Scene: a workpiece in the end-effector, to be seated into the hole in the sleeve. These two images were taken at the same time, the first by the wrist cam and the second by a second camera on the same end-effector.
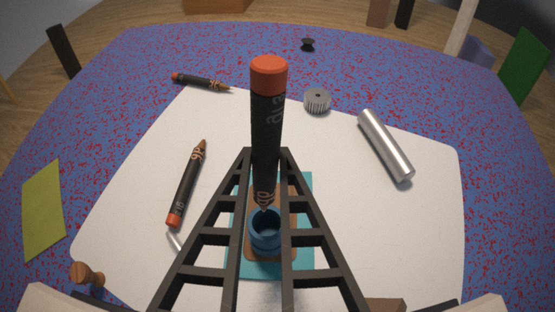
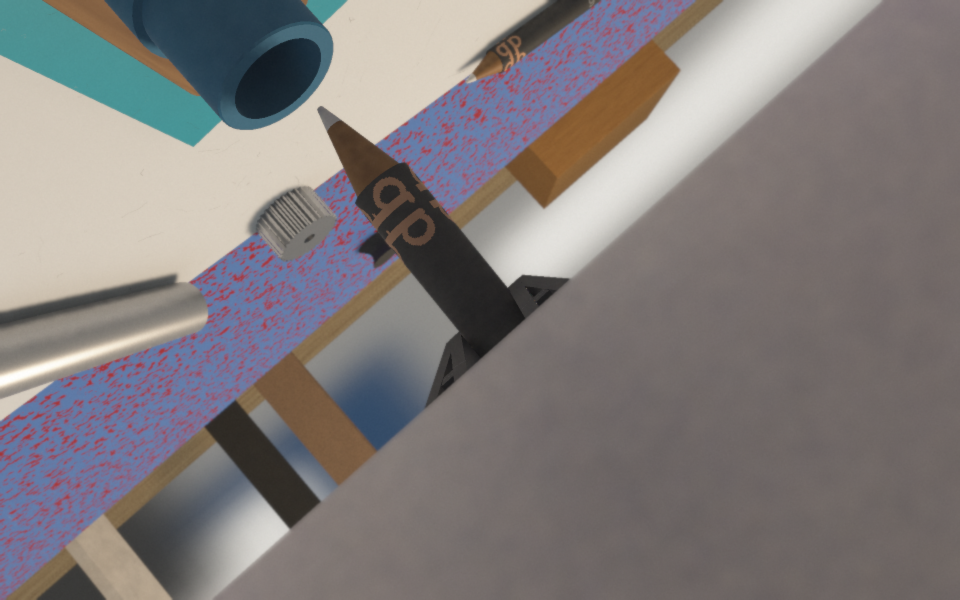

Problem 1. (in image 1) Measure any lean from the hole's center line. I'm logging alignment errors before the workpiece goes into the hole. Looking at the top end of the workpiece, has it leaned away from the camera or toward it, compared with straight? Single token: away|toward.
away

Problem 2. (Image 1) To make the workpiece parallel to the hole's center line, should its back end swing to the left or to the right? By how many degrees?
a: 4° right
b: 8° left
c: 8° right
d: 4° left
d

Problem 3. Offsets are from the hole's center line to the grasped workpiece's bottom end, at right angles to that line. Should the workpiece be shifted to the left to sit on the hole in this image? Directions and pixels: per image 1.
No

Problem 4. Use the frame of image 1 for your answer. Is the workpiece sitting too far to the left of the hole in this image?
Yes

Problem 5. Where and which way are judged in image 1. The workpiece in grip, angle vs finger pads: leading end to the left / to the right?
Left

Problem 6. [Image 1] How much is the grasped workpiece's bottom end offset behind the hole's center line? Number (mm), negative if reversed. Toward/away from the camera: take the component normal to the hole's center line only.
5.7

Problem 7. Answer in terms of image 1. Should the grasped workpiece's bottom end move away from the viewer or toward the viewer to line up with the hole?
Toward

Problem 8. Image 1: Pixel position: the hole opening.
x=266, y=222

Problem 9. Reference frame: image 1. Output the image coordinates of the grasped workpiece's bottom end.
x=263, y=211

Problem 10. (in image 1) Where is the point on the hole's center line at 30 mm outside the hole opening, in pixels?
x=265, y=205

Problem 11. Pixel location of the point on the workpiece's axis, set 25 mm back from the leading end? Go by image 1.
x=264, y=193

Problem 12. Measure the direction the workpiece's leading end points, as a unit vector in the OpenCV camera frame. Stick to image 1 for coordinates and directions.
[-0.05, 0.66, 0.75]

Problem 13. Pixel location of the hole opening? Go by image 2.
x=279, y=80

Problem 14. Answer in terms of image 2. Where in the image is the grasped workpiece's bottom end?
x=319, y=108

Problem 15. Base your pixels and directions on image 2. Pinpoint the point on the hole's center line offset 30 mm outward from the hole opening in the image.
x=372, y=184

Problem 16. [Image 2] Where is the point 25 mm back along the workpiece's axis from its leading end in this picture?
x=392, y=197

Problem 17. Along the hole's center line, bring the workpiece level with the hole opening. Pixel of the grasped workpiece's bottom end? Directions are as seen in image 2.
x=296, y=82

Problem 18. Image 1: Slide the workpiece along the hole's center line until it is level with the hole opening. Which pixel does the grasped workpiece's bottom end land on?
x=264, y=215

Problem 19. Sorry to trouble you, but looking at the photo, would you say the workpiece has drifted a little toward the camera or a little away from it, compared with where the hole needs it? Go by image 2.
away
